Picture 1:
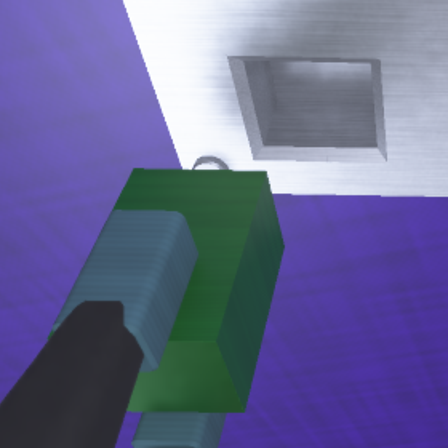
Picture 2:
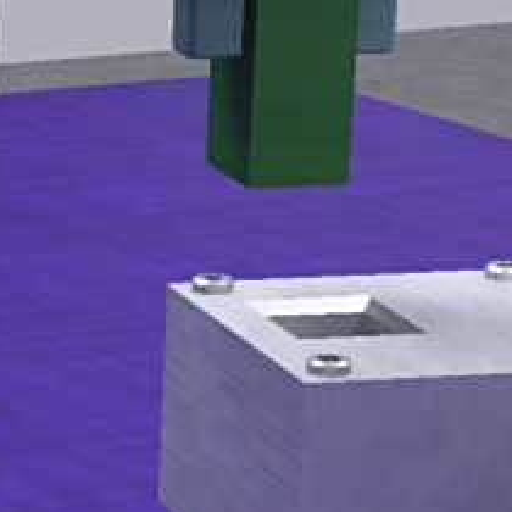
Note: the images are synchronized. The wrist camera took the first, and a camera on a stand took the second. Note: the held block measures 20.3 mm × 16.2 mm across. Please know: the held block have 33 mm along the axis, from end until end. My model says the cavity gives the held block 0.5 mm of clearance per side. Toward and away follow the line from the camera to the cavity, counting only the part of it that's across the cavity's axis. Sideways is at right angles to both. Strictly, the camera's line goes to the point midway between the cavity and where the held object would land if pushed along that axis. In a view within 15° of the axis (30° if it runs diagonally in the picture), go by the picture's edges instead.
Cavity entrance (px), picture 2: (335, 317)
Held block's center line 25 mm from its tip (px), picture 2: (284, 10)
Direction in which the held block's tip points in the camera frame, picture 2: [-0.01, 0.93, 0.36]
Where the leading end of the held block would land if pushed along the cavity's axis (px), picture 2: (269, 298)
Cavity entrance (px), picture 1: (312, 112)
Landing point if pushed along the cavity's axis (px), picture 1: (239, 138)

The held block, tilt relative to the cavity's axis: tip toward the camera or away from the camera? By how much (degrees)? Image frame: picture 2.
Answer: 0 degrees
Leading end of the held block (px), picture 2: (276, 174)

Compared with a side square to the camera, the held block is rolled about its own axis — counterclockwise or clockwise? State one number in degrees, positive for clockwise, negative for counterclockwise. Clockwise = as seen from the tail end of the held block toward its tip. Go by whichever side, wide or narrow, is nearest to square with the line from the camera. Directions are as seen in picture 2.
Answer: -20
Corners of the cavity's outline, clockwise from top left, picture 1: (240, 66), (369, 69), (376, 154), (261, 152)

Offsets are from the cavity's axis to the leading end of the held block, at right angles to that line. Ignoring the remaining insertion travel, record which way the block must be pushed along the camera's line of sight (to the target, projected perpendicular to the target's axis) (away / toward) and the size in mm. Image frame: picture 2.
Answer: Toward, 11.2 mm
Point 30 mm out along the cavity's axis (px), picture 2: (346, 121)
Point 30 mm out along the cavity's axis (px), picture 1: (283, 229)
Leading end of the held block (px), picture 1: (213, 209)

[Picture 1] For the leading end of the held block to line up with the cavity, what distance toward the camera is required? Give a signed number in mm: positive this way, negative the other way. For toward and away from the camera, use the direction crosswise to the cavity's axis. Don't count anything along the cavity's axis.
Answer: 10.8

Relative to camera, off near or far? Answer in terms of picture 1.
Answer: Far
